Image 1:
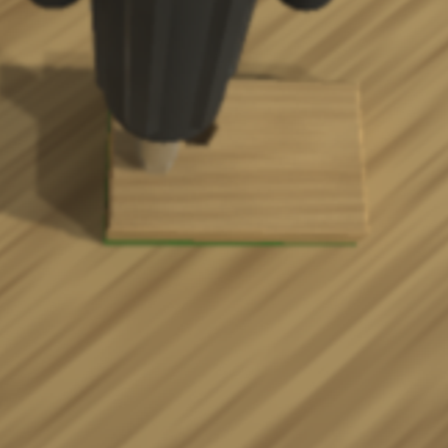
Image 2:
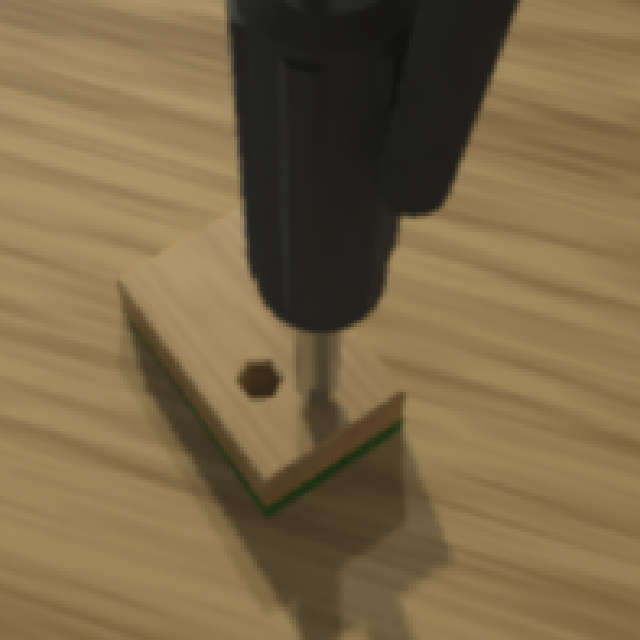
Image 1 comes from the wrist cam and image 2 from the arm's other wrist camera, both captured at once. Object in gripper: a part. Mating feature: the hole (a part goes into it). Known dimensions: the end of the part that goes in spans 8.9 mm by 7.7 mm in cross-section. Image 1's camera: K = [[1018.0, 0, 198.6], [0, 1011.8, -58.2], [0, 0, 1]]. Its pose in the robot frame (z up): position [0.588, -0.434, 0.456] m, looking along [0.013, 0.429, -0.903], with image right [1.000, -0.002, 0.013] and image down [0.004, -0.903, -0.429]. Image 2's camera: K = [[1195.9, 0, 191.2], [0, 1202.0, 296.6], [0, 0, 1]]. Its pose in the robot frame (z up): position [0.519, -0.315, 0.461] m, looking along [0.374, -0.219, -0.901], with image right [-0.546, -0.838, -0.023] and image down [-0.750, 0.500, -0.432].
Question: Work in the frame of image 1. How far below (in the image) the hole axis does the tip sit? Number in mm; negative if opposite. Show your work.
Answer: Tip at (156, 157), hole at (196, 126)
Gap along the axis ≈ 2.4 mm
Pushed straight in, it lands at (155, 159)
Its miss has a component of 34.2 px toward the bottom of the picture
Scale that way ≈ 4.36 px/mm
Offset = 34.2 / 4.36 = 7.8 mm
Final answer: 7.8
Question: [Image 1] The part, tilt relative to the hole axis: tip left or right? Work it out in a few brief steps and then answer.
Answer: Tip at (156, 157)
50 mm back along its center line: (164, 82)
If it were straight, that would be at (175, 91)
The difference has a component of 10.6 px left
At about 5.63 px/mm, that's 10.6 / 5.63 = 1.9 mm
Its back end leans asin(1.9 / 50) = 2° that way, so its tip points right
Final answer: Right
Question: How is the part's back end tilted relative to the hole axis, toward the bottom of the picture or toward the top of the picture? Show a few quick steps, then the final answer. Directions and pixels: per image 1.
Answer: Tip at (156, 157)
50 mm back along its center line: (164, 82)
If it were straight, that would be at (175, 91)
The difference has a component of 8.8 px toward the top of the picture
At about 5.41 px/mm, that's 8.8 / 5.41 = 1.6 mm
Its back end leans asin(1.6 / 50) = 2° that way, so its tip points toward the bottom of the picture
Final answer: Up
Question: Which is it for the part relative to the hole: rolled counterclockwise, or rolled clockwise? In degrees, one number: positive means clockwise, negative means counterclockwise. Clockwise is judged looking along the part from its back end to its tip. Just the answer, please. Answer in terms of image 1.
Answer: 0
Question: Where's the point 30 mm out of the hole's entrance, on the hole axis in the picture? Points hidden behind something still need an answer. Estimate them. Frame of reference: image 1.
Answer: (211, 87)
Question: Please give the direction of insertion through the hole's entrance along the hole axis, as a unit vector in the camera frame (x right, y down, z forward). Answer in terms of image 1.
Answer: [-0.10, 0.43, 0.90]
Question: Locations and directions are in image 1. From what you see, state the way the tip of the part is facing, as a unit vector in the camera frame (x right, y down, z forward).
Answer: [-0.07, 0.46, 0.89]
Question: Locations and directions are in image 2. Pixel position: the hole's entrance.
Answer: (260, 380)
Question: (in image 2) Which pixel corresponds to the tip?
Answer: (316, 388)
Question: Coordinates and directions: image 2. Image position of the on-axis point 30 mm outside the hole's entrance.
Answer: (256, 309)
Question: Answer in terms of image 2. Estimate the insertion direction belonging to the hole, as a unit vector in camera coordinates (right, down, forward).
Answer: [0.07, 0.50, 0.86]
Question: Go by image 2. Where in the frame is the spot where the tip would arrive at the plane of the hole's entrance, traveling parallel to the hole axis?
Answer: (316, 393)
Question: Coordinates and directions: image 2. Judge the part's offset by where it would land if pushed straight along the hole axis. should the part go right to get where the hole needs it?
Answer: no
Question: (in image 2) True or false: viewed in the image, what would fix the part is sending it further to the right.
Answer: False
